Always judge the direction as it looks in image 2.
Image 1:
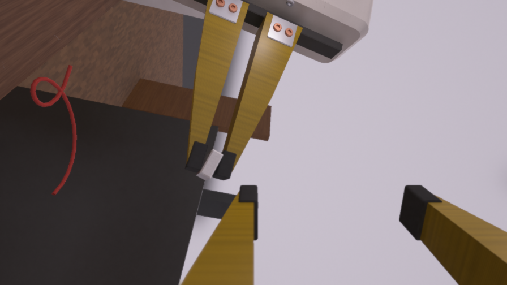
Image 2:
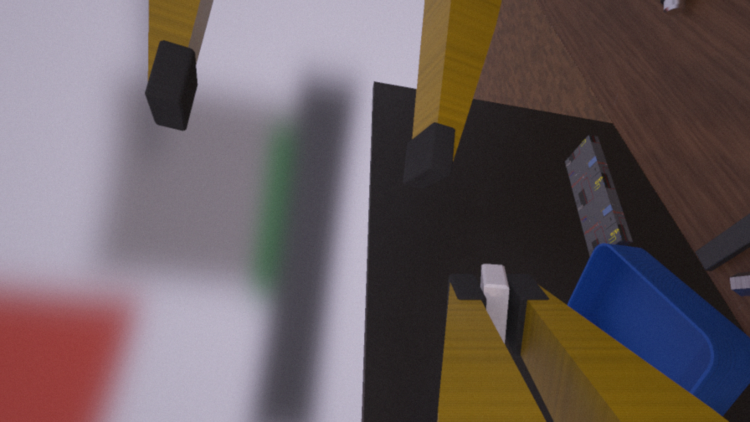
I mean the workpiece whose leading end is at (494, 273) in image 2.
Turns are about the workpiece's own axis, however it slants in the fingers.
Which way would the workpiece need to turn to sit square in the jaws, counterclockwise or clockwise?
counterclockwise
